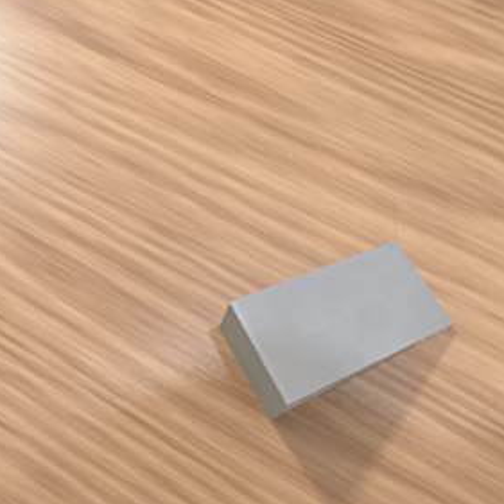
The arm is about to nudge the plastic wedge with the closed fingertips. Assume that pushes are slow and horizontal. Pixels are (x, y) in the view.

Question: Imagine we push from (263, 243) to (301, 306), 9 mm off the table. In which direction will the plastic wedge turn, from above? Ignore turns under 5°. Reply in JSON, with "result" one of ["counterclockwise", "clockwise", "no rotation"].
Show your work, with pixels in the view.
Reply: In the view, it goes mostly down.
The center of mass is at (317, 331).
The push's line passes through the center of mass.
Pushing down, through the center of mass, slides it with almost no turn.
Answer: {"result": "no rotation"}
